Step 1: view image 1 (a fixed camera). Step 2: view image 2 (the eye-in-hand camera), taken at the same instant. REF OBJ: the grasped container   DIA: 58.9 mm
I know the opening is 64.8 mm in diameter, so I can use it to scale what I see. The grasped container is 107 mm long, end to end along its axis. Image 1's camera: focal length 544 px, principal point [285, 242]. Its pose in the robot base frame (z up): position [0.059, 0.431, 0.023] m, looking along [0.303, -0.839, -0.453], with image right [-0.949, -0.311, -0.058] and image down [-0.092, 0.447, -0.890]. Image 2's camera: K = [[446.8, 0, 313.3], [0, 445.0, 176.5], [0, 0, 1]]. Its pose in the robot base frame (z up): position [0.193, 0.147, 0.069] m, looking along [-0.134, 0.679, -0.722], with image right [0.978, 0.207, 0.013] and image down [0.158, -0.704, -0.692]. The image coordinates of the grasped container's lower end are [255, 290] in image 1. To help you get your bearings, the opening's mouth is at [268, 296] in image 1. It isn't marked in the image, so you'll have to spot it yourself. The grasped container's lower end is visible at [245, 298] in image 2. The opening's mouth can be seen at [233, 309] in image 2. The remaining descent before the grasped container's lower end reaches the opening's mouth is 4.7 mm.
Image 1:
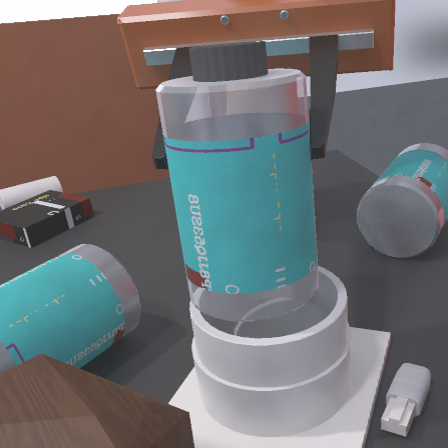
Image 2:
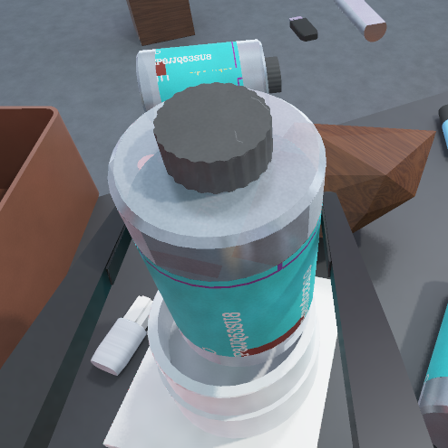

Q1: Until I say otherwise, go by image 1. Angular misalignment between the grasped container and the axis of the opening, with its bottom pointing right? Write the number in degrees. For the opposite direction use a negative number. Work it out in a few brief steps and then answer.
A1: Bottom at [255, 290]
50 mm back along its center line: [243, 186]
If it were straight, that would be at [245, 189]
The difference has a component of 1.8 px left
At about 2.38 px/mm, that's 1.8 / 2.38 = 0.8 mm
Its rear end leans asin(0.8 / 50) = 1° that way, so its bottom points right
So: 1

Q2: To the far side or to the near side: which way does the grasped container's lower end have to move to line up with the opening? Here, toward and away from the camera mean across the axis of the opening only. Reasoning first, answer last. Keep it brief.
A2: Image 1: bottom at [255, 290], opening at [268, 296]
Image 2: bottom at [245, 298], opening at [233, 309]
Let g be the gap along the axis, d the offset away from image 1's camera, and s the offset to the right in image 1
s ≈ -5.8 mm
In image 1 it looks 3.0 mm out along the axis: 0.84 g + 0.54 d + 0.01 s = 3.0
In image 2 it looks 3.1 mm out along the axis: 0.48 g - 0.87 d + 0.12 s = 3.1
Solving: g = 4.8 mm, d = -1.7 mm
So: far side

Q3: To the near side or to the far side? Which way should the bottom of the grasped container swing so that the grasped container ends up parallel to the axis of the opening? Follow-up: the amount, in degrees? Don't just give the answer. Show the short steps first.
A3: If it were straight, the grasped container would be seen about 58° from end-on
It's seen about 63° from end-on
Its rear end leans 63 - 58 = 5° to the far side, so its bottom points to the near side
So: 5 degrees to the far side

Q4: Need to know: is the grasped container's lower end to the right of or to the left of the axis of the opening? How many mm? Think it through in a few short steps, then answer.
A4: Bottom at [255, 290], opening at [268, 296]
Gap along the axis ≈ 4.7 mm
Pushed straight in, it lands at [256, 299]
Its miss has a component of 12.5 px left
Scale that way ≈ 2.16 px/mm
Offset = 12.5 / 2.16 = 5.8 mm
So: 5.8 mm left
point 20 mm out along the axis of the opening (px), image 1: [265, 258]
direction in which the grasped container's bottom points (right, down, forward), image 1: [0.08, 0.92, 0.38]
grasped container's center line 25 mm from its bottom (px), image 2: [240, 271]
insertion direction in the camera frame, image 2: [-0.01, 0.69, 0.72]
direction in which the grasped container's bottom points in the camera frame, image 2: [-0.04, 0.63, 0.77]
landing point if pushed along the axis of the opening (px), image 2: [246, 303]
